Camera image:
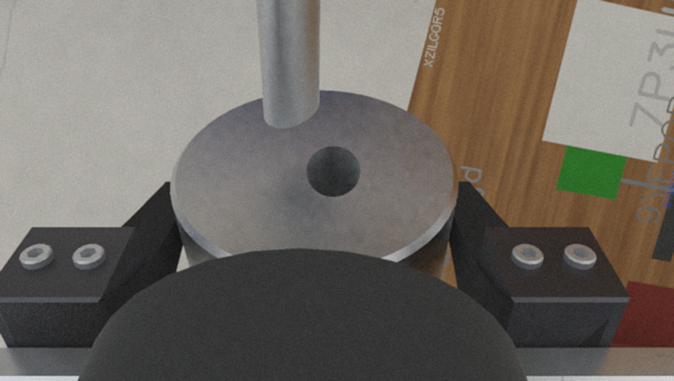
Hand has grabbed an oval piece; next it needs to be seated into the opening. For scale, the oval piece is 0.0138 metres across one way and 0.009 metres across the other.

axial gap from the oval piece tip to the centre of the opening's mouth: 11.3 mm
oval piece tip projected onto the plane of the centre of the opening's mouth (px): (295, 157)
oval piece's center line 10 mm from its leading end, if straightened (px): (289, 64)
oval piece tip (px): (292, 111)
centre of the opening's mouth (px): (333, 170)

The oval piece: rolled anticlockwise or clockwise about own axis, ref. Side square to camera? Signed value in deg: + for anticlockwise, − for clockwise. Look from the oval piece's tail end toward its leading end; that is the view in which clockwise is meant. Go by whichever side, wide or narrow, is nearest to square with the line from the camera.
-31.1

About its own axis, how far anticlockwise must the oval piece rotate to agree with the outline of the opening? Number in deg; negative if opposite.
26.8

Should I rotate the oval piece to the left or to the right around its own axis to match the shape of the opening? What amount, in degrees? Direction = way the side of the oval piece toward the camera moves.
26.8 deg right

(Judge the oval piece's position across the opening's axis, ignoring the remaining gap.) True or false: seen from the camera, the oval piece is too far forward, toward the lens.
False

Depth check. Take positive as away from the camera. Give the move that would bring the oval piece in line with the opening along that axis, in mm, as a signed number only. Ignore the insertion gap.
-4.3

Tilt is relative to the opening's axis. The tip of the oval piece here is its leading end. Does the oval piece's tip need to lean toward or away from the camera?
It needs to lean away from the camera.

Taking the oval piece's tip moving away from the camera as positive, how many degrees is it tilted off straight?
-1.6°
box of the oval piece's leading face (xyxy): [267, 95, 315, 128]
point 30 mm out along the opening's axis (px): (332, 28)

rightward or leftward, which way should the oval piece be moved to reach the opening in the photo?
rightward

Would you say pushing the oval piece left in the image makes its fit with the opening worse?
Yes
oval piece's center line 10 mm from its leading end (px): (290, 63)
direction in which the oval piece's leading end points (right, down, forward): [-0.03, 0.76, 0.65]
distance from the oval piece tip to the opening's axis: 8.7 mm
